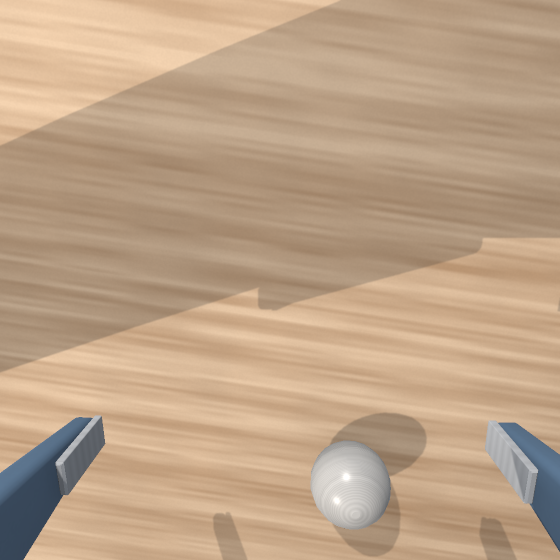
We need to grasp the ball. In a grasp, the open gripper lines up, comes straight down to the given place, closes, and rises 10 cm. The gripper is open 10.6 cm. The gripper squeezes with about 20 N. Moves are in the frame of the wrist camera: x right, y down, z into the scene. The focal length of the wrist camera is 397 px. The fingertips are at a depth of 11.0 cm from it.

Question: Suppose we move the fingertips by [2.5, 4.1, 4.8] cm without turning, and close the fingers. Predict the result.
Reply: It's held firmly, and lifts cleanly.
